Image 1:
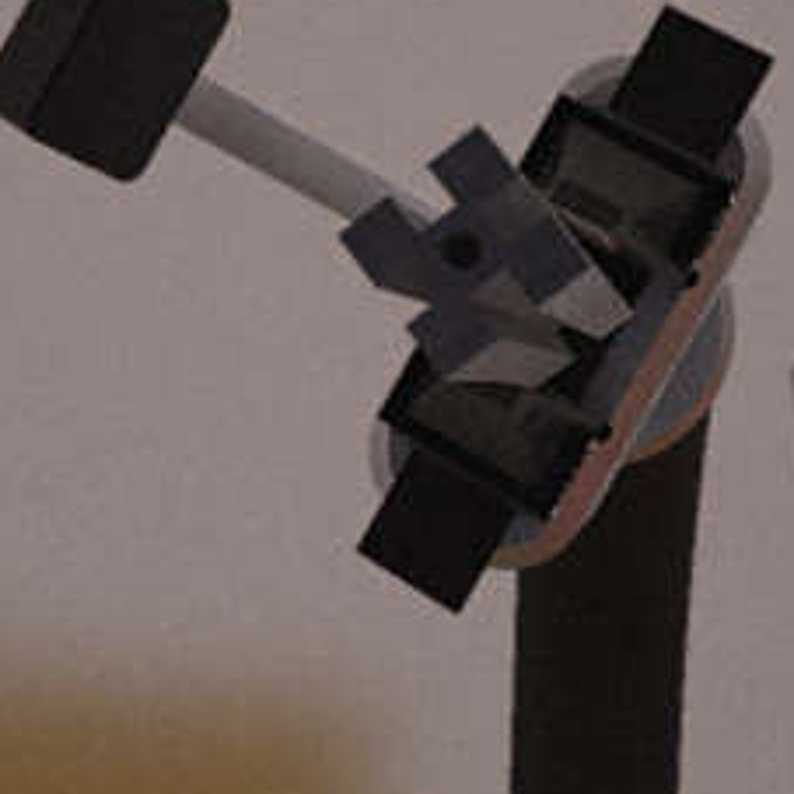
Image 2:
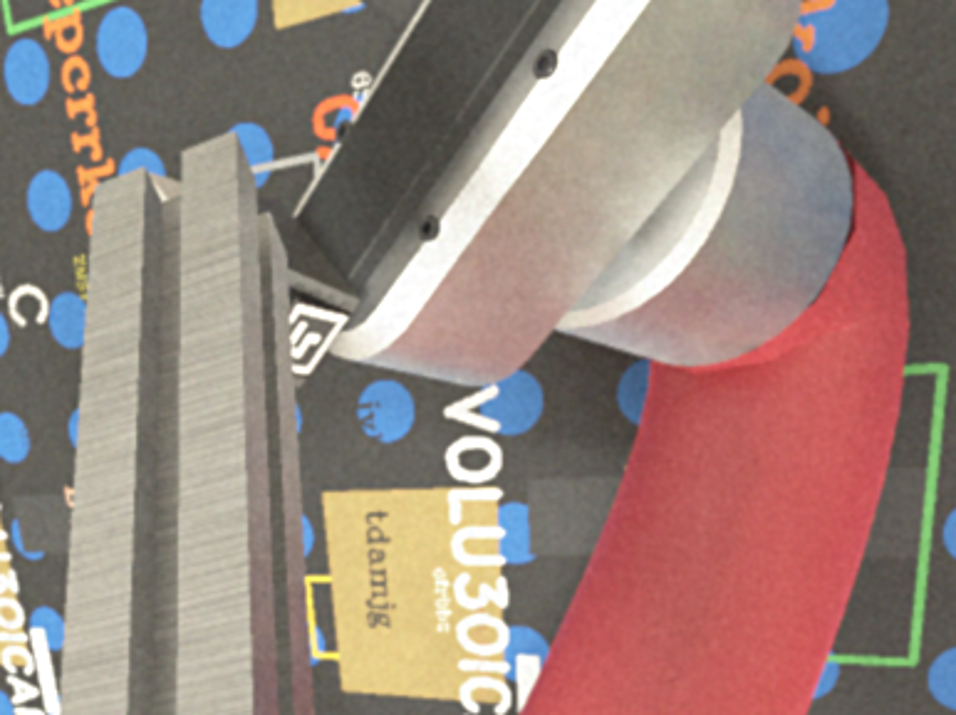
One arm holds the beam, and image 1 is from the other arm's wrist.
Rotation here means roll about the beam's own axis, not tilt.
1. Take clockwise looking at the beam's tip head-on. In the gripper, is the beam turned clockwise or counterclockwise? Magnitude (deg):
Clockwise, 23°

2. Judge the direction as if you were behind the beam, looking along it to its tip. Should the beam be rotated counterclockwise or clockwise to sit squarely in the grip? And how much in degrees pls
Clockwise, 23°
